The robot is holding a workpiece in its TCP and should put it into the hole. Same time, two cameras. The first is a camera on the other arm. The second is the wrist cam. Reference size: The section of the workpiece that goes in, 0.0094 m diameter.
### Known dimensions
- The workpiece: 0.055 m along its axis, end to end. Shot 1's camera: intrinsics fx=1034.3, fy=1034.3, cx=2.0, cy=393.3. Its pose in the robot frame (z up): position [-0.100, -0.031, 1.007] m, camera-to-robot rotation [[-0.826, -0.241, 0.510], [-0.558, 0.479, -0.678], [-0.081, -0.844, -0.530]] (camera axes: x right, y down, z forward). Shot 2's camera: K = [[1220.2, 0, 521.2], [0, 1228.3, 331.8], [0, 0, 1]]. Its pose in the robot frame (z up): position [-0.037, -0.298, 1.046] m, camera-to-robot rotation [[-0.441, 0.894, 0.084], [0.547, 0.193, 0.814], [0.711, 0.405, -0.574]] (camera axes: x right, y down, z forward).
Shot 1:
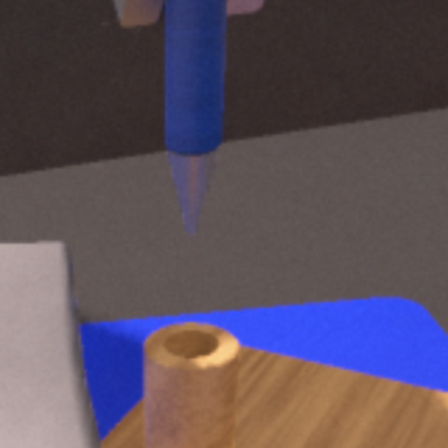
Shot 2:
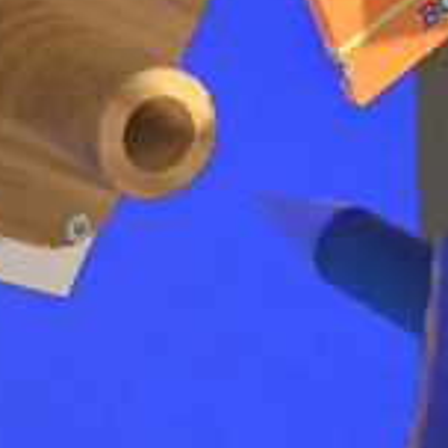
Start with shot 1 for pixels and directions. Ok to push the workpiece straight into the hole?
Yes. It's lined up and straight, so guide it straight in.
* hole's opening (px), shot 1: [191, 343]
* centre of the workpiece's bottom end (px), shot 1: [191, 232]
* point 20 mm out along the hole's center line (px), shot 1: [192, 250]
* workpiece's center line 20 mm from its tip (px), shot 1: [193, 126]
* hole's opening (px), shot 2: [159, 134]
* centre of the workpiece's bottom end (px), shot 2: [261, 196]
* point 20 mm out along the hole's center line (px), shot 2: [244, 184]
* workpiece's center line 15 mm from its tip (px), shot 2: [336, 239]
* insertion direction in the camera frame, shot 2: [-0.71, -0.41, 0.57]
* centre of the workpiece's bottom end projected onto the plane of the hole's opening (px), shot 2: [159, 136]
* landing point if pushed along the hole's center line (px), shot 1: [189, 343]
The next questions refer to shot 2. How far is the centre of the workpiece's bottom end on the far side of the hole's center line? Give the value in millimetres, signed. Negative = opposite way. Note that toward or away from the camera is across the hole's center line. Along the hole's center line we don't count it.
0.2
